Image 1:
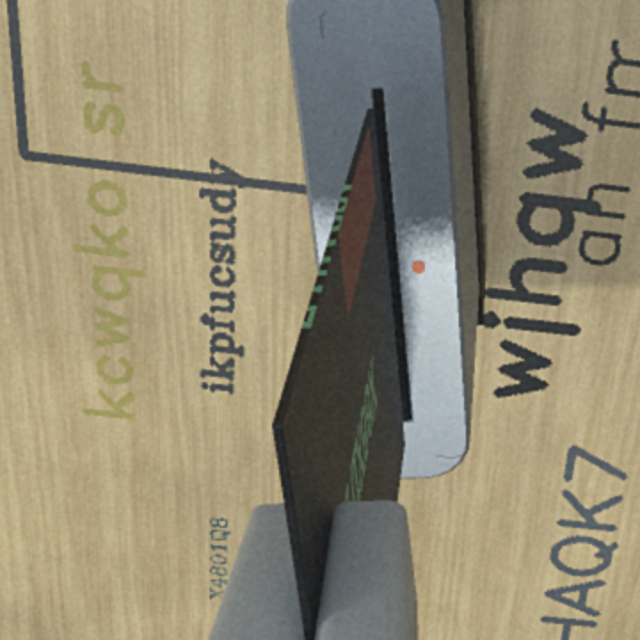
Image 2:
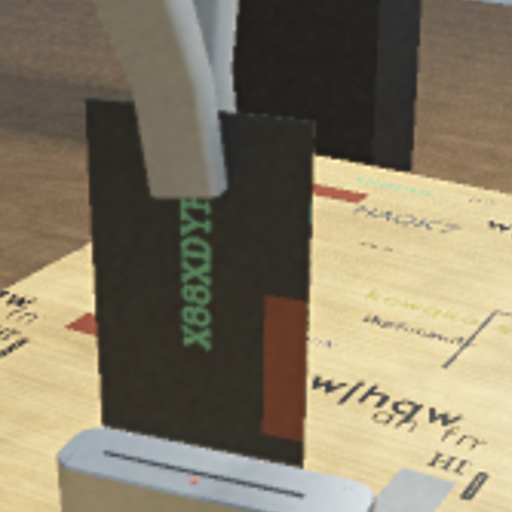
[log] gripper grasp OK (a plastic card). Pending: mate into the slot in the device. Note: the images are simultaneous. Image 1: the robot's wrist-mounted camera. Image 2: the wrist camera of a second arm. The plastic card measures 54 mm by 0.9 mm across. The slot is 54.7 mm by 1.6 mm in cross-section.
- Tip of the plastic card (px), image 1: (387, 288)
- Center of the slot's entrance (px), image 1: (393, 267)
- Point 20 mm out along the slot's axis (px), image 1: (382, 325)
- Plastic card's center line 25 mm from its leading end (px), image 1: (372, 368)
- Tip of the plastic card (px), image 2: (200, 446)
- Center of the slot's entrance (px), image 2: (200, 473)
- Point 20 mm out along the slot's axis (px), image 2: (199, 404)
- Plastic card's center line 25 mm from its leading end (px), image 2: (198, 357)
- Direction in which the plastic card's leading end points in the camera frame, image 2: [-0.01, 0.86, 0.52]
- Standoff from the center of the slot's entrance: 7.7 mm
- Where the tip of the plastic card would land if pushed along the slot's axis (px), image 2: (200, 472)
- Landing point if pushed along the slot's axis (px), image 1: (391, 267)
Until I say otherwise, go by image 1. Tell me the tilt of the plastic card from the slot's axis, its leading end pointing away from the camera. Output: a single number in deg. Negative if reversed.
0
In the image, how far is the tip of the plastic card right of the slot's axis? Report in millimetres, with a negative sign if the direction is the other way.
-0.3
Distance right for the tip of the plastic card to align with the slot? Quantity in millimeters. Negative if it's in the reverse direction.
0.3
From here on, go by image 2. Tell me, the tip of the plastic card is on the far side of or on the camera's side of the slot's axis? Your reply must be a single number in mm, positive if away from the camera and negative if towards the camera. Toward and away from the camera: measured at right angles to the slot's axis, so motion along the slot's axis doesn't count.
0.2
